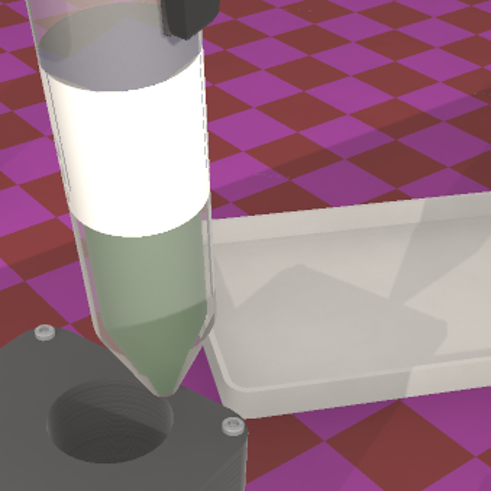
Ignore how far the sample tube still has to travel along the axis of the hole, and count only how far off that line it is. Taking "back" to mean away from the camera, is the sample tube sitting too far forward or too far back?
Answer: too far back

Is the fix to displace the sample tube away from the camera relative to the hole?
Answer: No

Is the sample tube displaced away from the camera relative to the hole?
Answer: Yes

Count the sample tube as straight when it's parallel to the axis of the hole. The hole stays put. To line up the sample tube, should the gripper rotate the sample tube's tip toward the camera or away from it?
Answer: Rotate the tip 8° toward the camera.

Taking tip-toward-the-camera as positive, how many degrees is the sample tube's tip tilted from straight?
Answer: -8 degrees

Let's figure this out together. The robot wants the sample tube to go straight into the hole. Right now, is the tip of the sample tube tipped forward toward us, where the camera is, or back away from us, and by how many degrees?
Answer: Back away from us, 8 degrees.

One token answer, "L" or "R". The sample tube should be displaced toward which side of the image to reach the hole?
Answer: L

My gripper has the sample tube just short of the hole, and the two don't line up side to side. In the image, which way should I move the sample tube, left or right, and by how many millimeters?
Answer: Left, 14 mm

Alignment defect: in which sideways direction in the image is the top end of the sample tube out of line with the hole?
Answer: Left

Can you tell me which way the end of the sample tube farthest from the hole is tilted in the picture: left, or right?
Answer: Left
